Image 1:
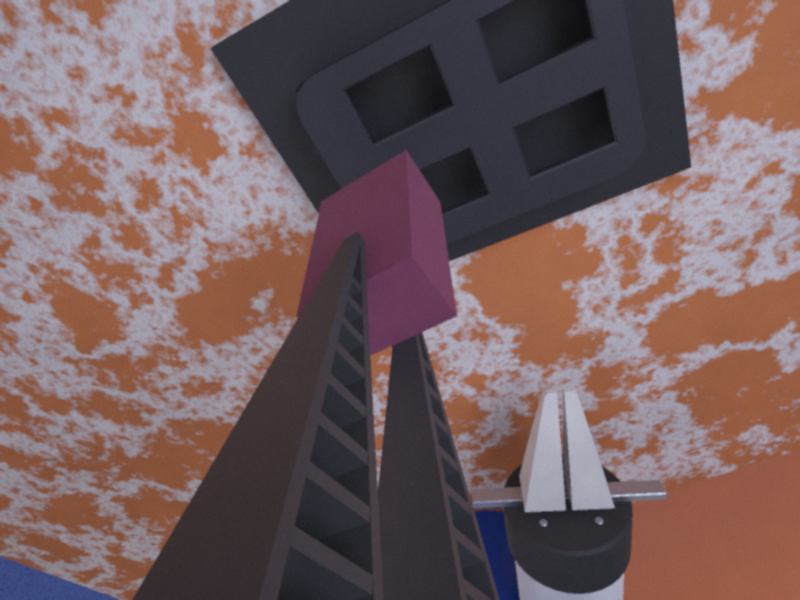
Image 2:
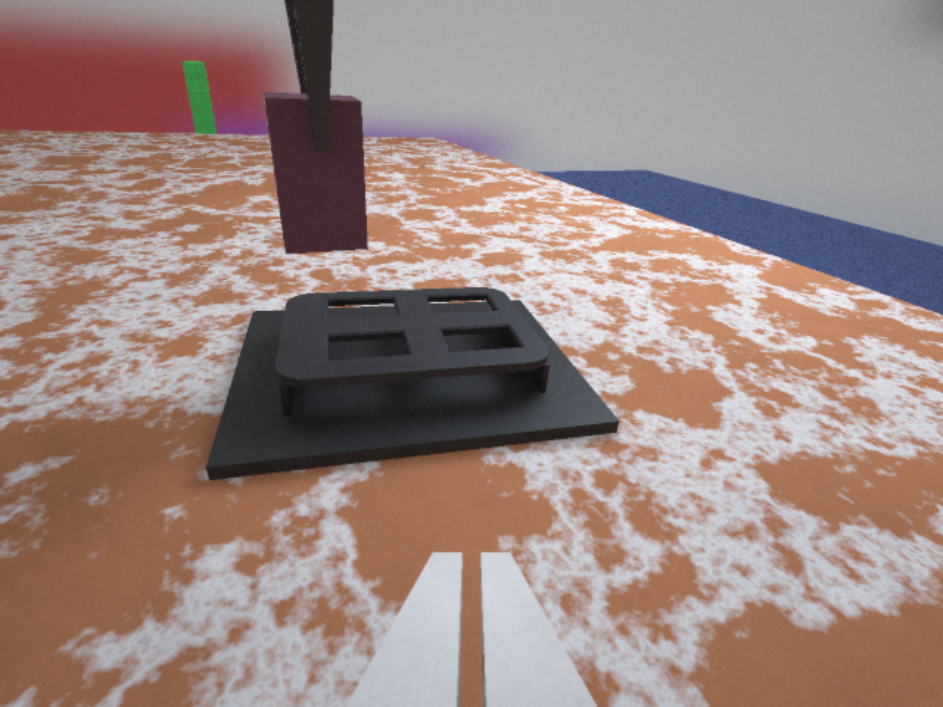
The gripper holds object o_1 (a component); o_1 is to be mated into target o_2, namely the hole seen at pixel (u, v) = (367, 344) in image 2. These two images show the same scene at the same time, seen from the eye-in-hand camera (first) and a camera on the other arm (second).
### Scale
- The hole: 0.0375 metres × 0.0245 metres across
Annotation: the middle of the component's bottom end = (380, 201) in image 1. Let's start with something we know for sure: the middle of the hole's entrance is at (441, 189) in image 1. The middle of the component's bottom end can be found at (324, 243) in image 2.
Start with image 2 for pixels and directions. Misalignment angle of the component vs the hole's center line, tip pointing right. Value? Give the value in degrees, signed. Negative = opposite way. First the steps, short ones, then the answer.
Tip at (324, 243)
30 mm back along its center line: (318, 178)
If it were straight, that would be at (319, 177)
The difference has a component of 0.4 px left
At about 2.32 px/mm, that's 0.4 / 2.32 = 0.2 mm
Its tail end leans asin(0.2 / 30) = 0° that way
Answer: 0
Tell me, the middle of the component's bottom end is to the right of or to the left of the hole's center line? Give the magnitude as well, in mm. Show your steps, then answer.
Tip at (324, 243), hole at (367, 344)
Gap along the axis ≈ 42.4 mm
Pushed straight in, it lands at (331, 322)
Its miss has a component of 34.8 px left
Scale that way ≈ 2.04 px/mm
Offset = 34.8 / 2.04 = 17.1 mm
Answer: 17.1 mm left
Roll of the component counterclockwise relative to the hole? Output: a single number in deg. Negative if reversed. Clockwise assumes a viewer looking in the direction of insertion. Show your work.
Across its tip, its midline runs from (284, 245) to (363, 241)
Matched to the hole, that would run from (284, 243) to (364, 242)
So it's rolled about 7° counterclockwise
Answer: +7
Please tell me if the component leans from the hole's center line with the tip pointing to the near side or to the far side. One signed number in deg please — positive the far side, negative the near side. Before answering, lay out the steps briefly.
If it were straight, the component would be seen about 73° from end-on
It's seen about 71° from end-on
Its tail end leans 73 - 71 = 2° to the near side, so its tip points to the far side
Answer: +2
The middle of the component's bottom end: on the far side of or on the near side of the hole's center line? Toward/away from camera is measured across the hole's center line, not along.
Far side
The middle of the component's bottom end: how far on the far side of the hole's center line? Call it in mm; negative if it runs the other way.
+25.6
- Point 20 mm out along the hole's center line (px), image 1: (444, 210)
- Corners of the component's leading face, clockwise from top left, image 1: (321, 201), (406, 149), (440, 201), (358, 246)
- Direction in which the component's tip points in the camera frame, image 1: [-0.01, -0.65, 0.76]
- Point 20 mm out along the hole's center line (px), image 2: (366, 306)
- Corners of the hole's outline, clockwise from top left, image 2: (327, 334), (403, 330), (409, 353), (327, 359)
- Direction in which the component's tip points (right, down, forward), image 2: [-0.07, 0.85, 0.52]
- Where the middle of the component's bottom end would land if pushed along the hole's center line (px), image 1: (383, 156)
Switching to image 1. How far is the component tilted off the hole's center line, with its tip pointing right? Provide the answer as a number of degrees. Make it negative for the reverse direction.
0
